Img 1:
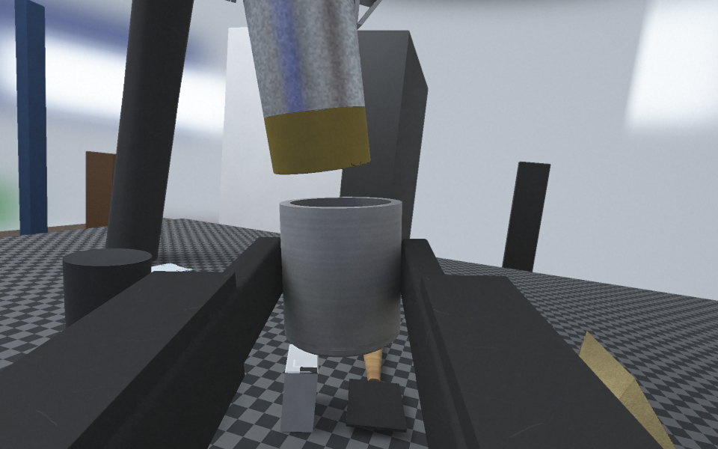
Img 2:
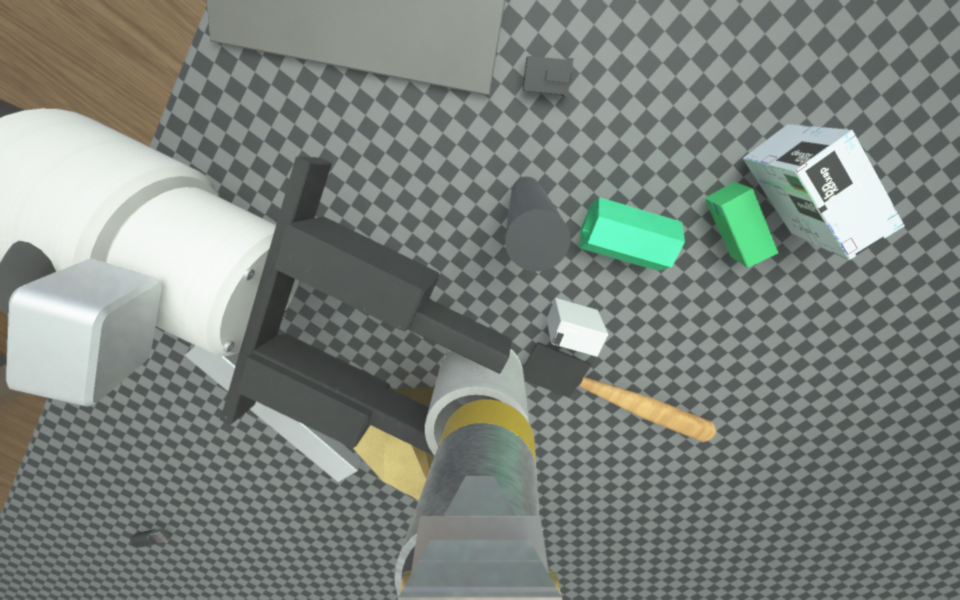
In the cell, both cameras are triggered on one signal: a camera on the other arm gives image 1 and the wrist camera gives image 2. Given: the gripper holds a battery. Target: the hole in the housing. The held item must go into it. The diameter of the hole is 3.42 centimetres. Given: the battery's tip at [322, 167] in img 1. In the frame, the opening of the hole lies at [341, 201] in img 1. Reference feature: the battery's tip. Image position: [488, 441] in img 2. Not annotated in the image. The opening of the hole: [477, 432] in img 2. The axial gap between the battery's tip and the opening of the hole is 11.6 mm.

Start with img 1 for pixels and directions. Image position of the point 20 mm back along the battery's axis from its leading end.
[314, 105]
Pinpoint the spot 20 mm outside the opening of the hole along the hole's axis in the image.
[340, 141]
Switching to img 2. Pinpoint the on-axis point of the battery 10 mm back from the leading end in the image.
[486, 457]
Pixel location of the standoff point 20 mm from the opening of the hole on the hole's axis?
[474, 469]
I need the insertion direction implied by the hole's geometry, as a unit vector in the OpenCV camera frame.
[0.04, -0.33, 0.94]
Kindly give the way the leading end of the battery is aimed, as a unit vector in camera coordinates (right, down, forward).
[0.09, -0.19, 0.98]
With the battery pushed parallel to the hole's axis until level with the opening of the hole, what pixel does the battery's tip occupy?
[488, 422]
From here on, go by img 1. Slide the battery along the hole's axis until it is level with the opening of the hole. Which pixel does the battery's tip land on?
[323, 201]
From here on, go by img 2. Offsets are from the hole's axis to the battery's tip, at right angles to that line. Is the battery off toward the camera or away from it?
toward
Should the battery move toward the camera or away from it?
away
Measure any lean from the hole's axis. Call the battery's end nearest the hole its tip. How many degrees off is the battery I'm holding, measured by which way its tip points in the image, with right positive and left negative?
4°
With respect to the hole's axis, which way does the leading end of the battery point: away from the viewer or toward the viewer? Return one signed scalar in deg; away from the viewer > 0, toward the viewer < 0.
8
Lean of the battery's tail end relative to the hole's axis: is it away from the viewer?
no
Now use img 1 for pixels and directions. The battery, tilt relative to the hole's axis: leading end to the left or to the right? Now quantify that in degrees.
7° right
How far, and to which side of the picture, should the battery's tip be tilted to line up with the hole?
7° to the left
